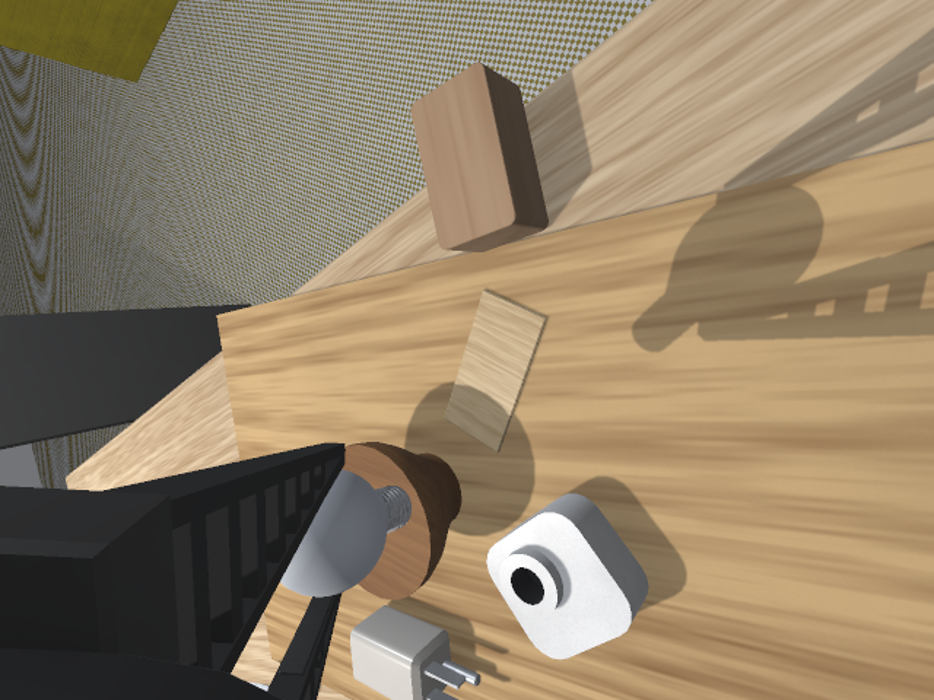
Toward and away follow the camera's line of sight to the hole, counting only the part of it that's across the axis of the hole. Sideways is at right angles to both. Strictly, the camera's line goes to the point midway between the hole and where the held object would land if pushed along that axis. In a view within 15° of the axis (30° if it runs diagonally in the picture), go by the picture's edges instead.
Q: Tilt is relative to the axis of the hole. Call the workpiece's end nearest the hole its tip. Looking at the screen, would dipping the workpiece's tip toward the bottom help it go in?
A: No

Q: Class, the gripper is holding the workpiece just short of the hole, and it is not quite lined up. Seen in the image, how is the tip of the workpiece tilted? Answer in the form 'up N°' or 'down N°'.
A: down 2°

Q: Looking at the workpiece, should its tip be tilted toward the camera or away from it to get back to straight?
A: toward

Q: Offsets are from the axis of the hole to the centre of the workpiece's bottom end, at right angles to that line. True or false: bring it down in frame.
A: True
